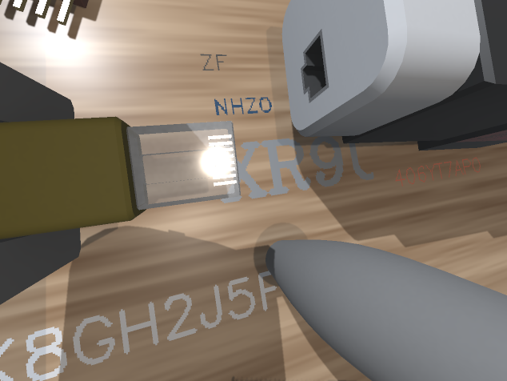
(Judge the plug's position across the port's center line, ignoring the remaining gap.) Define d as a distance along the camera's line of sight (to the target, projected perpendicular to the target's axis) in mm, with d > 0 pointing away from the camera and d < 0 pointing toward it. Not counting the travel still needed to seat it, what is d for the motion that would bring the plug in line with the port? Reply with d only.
19.8
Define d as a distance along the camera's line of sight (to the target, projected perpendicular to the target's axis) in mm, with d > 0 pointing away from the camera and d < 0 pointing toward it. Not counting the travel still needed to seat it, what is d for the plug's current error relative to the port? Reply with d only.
-19.8
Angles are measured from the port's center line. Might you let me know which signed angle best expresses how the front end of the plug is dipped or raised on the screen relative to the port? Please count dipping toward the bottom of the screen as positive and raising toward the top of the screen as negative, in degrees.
-3.4°
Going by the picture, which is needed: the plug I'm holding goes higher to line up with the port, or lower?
higher
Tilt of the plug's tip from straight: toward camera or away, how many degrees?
Toward, 2.4°
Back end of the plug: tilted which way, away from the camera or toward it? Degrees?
Away from the camera, 2.4°
